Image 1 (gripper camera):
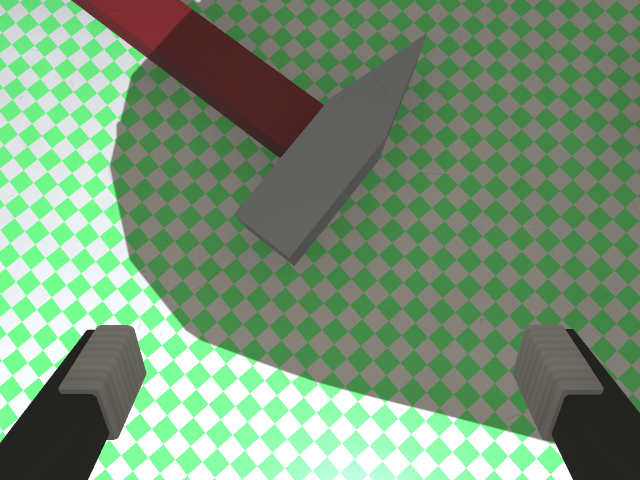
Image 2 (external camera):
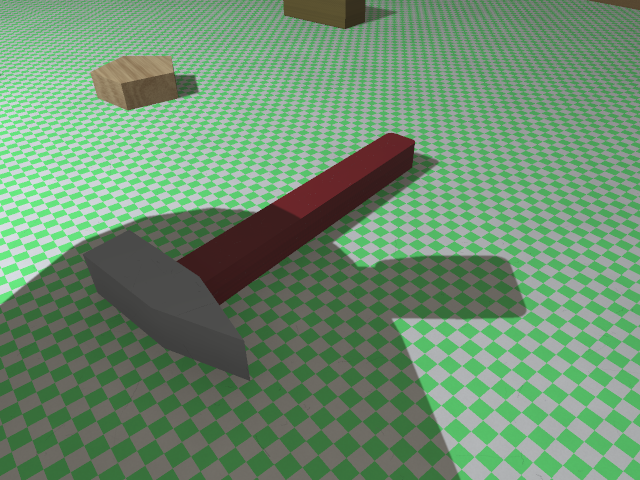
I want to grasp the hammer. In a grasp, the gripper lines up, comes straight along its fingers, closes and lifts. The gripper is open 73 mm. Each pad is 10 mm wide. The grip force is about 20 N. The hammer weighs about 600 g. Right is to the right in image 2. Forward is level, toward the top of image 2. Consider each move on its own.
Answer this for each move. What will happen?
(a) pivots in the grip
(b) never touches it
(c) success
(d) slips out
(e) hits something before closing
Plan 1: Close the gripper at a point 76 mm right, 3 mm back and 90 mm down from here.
d
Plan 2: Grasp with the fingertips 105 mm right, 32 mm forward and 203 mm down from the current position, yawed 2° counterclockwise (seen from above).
e
